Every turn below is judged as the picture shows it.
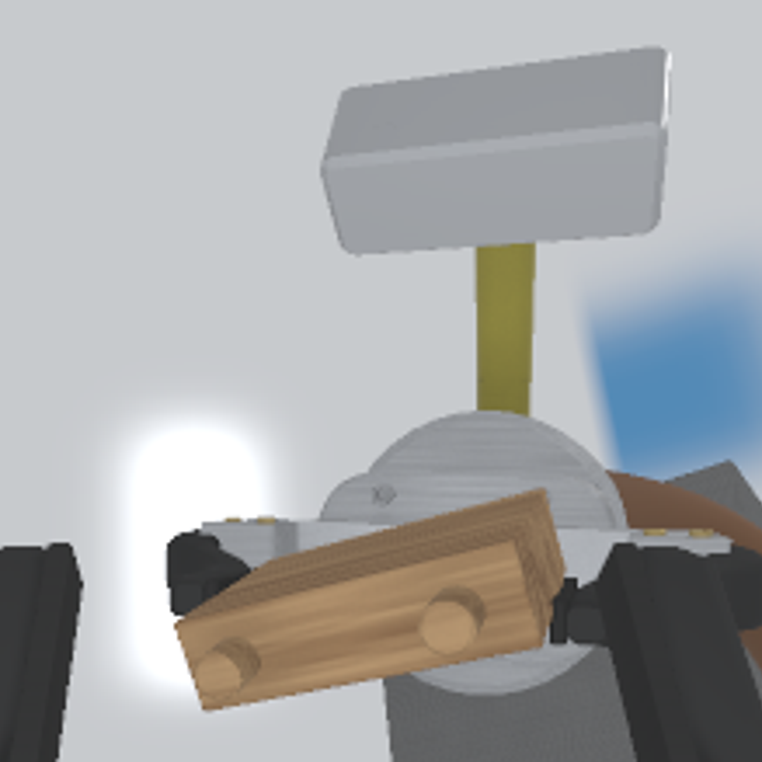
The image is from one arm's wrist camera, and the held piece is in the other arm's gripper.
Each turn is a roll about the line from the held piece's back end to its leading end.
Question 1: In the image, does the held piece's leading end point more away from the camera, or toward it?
Toward
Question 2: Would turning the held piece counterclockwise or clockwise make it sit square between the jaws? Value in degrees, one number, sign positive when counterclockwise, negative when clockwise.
-17
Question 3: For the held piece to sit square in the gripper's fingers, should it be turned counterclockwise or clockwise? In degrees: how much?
17 deg clockwise
